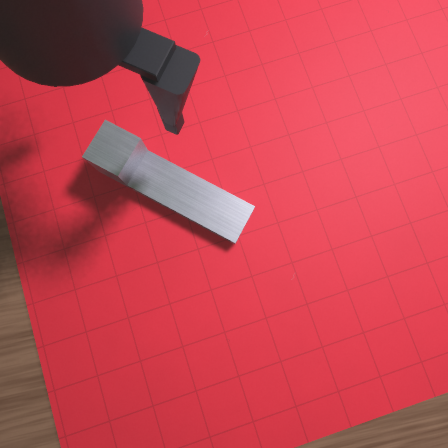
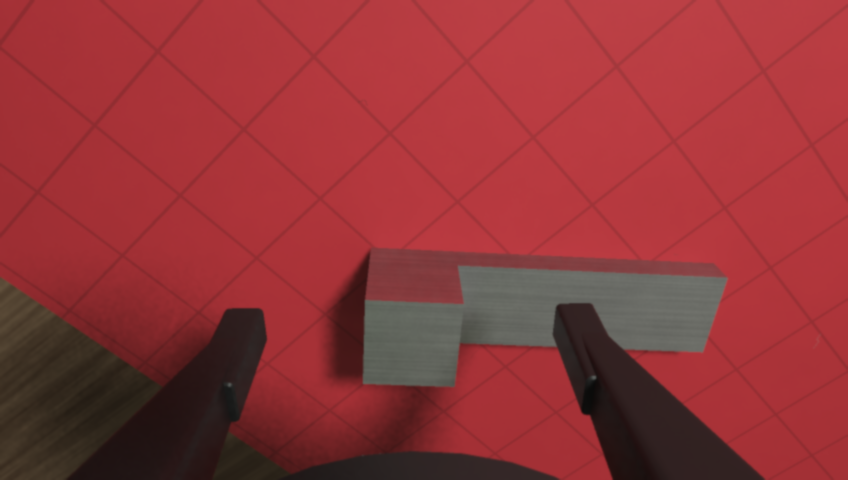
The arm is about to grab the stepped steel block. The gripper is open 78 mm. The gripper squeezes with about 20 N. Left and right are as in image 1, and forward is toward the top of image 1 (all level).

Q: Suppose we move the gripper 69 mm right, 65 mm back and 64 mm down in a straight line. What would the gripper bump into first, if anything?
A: The stepped steel block
